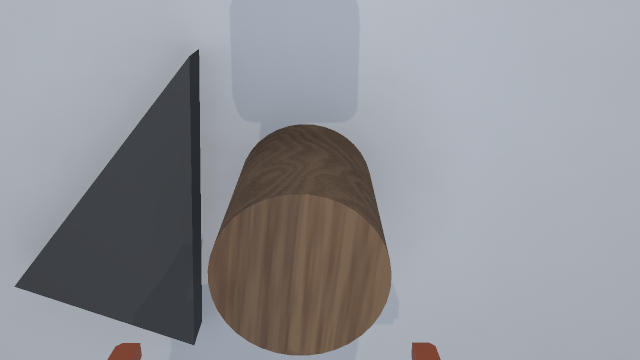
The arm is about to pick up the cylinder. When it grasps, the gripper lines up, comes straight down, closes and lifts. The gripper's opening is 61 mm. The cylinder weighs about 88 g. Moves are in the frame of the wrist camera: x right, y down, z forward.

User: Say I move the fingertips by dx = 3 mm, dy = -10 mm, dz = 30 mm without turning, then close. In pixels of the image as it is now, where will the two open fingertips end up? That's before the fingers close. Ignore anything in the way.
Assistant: (184, 282) and (404, 281)

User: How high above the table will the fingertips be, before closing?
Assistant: 73 mm

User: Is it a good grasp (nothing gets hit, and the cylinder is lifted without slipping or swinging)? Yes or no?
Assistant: No

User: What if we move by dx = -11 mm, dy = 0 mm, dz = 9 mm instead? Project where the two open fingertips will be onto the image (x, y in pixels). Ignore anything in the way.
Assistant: (107, 338) and (360, 338)
